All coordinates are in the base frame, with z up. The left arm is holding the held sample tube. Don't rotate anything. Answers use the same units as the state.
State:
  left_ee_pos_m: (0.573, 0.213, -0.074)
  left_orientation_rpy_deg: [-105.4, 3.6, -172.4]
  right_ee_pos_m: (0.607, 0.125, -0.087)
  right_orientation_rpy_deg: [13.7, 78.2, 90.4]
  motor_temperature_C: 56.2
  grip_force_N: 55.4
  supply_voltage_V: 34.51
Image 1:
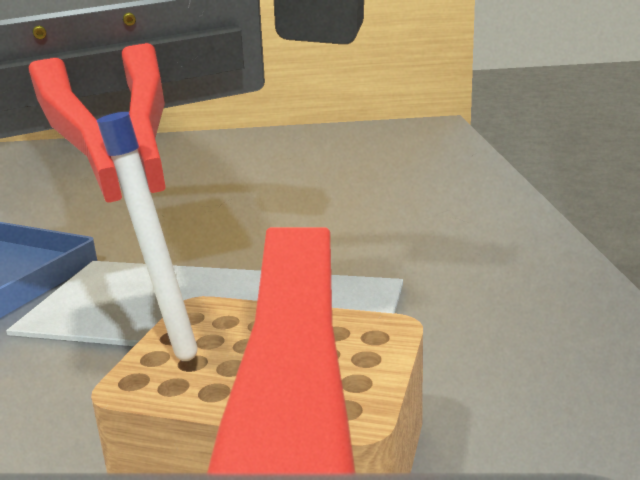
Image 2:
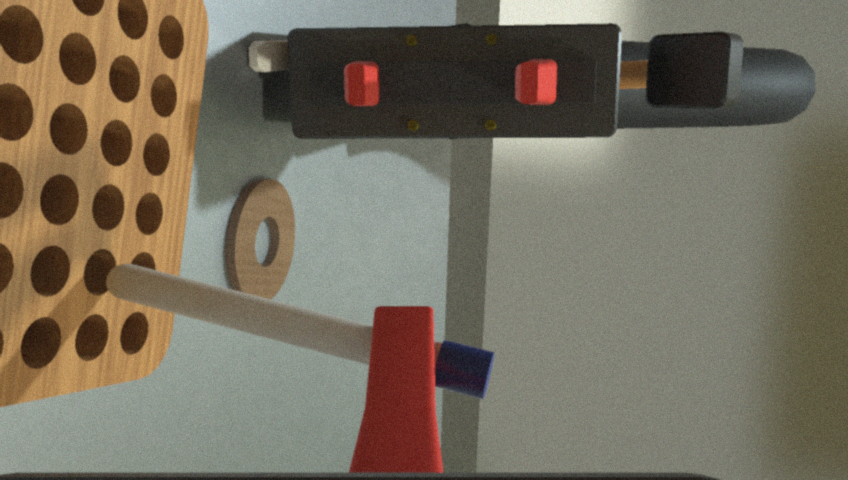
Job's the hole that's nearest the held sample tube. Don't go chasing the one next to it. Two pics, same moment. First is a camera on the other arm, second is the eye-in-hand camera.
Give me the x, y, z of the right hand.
(0.607, 0.125, -0.087)
